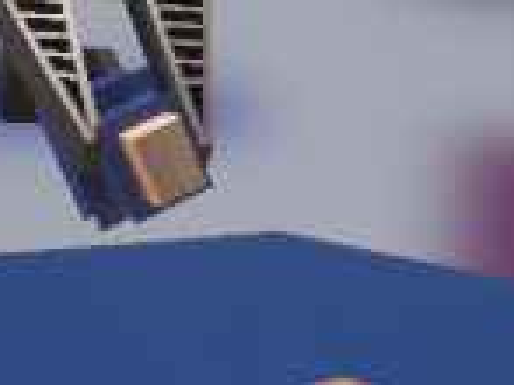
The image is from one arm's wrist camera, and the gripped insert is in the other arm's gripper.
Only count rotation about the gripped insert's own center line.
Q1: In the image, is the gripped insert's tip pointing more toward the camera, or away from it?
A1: Toward

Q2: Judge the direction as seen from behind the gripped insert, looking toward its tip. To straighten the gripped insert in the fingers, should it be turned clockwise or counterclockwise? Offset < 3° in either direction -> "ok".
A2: Counterclockwise
